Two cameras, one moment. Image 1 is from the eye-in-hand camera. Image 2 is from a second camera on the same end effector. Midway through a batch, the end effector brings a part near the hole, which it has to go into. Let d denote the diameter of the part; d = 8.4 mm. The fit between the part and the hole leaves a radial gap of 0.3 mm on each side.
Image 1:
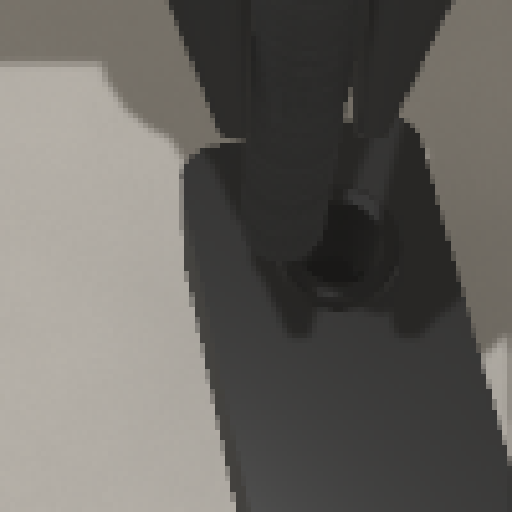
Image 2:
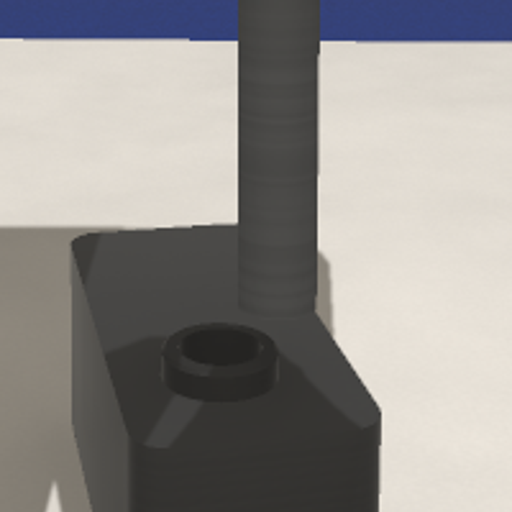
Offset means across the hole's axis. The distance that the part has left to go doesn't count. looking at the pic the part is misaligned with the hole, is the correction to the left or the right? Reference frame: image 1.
to the right

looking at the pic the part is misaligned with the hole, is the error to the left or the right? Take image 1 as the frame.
to the left

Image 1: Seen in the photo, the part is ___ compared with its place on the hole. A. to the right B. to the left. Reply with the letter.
B
